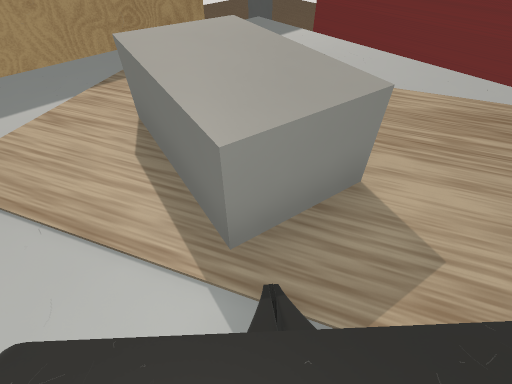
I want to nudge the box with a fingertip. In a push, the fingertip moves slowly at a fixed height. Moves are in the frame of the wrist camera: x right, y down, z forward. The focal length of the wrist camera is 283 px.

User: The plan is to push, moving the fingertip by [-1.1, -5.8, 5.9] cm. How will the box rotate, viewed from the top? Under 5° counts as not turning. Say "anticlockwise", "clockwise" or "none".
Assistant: none

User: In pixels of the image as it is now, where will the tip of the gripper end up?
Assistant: [250, 181]
